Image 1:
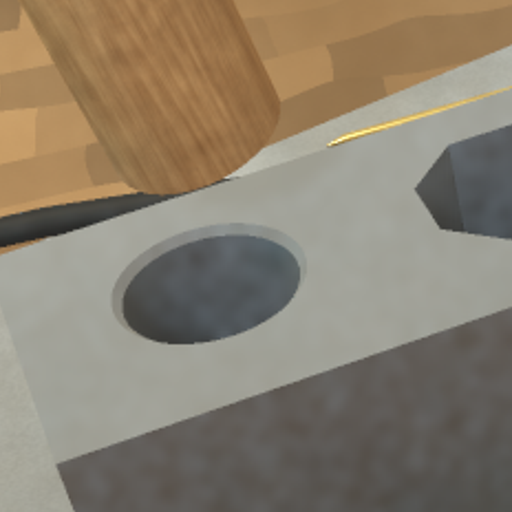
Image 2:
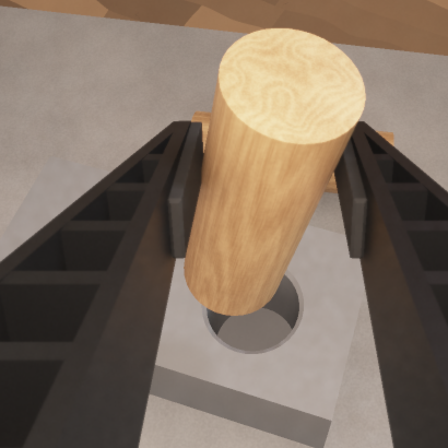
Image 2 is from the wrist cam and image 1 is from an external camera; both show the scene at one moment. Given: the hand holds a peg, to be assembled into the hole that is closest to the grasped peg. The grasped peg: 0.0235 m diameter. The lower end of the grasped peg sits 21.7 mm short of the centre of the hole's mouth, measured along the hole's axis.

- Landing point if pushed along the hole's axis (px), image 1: (235, 267)
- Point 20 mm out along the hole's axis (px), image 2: (250, 272)
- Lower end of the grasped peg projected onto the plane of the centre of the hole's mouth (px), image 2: (236, 303)
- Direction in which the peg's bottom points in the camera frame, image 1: [0.27, 0.59, 0.76]
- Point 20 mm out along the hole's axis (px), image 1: (172, 157)

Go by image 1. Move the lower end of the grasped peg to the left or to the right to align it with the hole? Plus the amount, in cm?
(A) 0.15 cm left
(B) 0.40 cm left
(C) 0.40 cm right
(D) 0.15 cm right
B
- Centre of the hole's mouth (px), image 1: (209, 281)
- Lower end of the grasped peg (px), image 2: (232, 269)
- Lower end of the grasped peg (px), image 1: (196, 132)
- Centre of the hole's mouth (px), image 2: (252, 303)
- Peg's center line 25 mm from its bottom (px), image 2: (248, 219)
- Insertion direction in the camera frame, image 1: [0.13, 0.70, 0.71]

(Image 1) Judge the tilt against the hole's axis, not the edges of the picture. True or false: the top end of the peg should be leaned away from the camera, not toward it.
True

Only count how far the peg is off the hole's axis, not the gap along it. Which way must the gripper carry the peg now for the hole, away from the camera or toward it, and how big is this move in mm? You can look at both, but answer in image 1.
Toward the camera, 1.7 mm.

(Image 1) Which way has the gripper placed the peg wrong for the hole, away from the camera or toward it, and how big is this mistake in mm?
Away from the camera, 1.7 mm.
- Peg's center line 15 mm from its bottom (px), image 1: (148, 40)
